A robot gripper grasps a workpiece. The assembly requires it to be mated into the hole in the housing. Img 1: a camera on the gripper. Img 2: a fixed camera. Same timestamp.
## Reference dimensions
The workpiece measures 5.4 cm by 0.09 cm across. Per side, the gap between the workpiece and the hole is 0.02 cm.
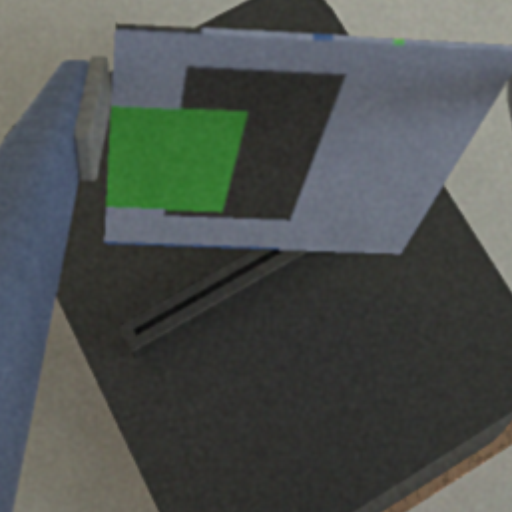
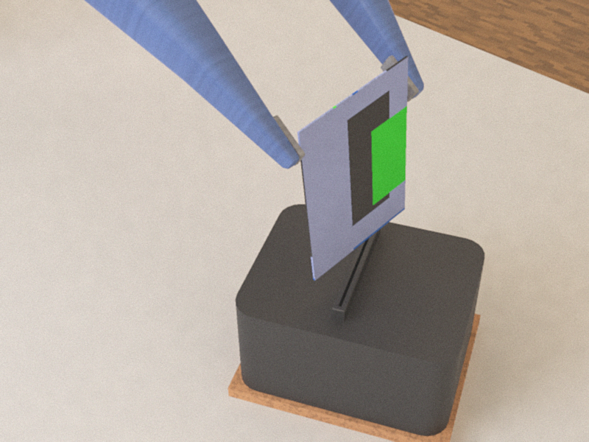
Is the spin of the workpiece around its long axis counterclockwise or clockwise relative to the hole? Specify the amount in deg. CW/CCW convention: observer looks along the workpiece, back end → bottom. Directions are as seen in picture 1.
Clockwise, 29°

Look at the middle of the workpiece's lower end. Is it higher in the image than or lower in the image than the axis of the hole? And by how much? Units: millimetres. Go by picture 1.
0 mm

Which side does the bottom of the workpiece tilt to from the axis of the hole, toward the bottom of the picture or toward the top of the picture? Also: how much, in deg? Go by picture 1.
Down, 4°
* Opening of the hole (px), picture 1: x=264, y=258
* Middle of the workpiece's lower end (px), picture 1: x=254, y=246
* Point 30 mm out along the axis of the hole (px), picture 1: x=257, y=214
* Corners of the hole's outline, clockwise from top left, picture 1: x=137, y=326, x=381, y=187, x=385, y=193, x=141, y=333
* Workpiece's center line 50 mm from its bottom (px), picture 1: x=289, y=142
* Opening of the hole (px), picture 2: x=357, y=262
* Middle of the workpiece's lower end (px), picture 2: x=360, y=243
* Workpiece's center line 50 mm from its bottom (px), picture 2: x=357, y=163
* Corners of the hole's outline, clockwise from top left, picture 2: x=372, y=223, x=374, y=224, x=342, y=305, x=338, y=304
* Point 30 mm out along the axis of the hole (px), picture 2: x=360, y=210
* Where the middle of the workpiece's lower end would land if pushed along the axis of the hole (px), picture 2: x=359, y=260
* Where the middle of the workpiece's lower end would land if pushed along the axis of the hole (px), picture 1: x=256, y=260

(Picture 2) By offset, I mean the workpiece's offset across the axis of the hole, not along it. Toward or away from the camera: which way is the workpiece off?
Away from the camera

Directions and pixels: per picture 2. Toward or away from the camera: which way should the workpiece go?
Toward the camera

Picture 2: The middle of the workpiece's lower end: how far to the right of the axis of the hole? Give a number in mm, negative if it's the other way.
1
